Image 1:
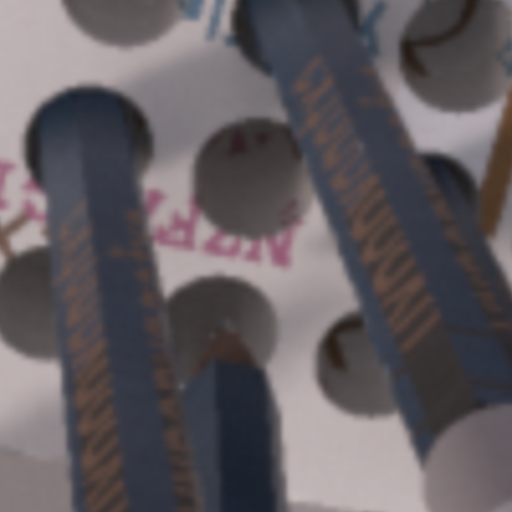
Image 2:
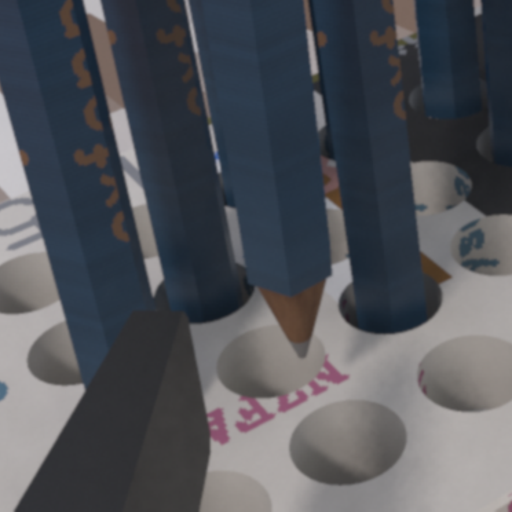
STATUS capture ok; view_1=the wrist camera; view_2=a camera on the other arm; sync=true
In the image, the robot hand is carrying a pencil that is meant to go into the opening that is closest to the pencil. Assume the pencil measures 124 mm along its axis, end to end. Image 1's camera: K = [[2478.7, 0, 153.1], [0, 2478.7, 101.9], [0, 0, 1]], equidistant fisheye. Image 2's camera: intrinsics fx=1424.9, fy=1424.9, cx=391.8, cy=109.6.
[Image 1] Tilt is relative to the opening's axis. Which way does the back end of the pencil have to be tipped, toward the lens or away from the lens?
Toward the lens

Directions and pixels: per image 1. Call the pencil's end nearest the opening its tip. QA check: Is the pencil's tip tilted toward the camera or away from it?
The tip is tilted 6° toward the camera.

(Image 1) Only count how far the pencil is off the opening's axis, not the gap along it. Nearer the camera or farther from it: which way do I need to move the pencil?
Farther from it.

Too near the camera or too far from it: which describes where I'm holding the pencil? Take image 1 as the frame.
Too near the camera.

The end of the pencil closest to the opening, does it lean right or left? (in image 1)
It leans right.
